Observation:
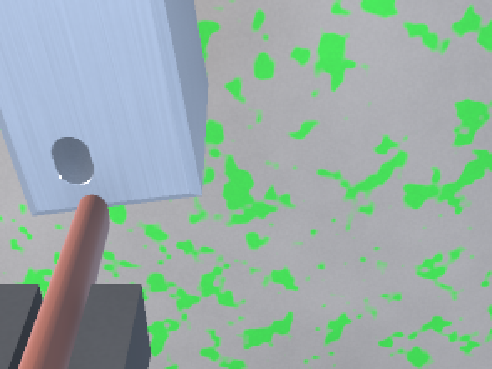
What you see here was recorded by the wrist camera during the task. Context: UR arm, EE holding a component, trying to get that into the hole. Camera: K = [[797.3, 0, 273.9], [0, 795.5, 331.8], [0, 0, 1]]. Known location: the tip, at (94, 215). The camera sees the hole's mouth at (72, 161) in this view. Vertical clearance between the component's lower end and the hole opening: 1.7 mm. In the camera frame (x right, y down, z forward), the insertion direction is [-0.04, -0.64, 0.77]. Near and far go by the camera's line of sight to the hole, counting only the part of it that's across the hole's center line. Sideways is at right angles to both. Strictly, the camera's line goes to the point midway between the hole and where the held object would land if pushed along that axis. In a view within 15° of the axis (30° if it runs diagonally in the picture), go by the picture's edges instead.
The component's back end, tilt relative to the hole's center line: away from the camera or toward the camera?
toward
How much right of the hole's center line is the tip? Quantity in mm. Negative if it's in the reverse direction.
6.0
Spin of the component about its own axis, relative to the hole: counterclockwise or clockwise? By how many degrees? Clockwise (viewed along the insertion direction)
clockwise, 6°
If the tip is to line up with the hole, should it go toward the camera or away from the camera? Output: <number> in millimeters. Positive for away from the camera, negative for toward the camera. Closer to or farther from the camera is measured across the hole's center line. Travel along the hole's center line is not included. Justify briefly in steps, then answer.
Tip at (94, 215), hole at (72, 161)
Gap along the axis ≈ 1.7 mm
Pushed straight in, it lands at (95, 210)
Its miss has a component of 39.9 px away from the camera
Scale that way ≈ 4.84 px/mm
Offset = 39.9 / 4.84 = 8.2 mm
Answer: -8.2
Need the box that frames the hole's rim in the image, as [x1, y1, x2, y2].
[51, 137, 93, 184]
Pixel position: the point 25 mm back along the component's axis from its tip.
(76, 272)
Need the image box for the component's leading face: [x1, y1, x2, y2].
[78, 194, 110, 235]
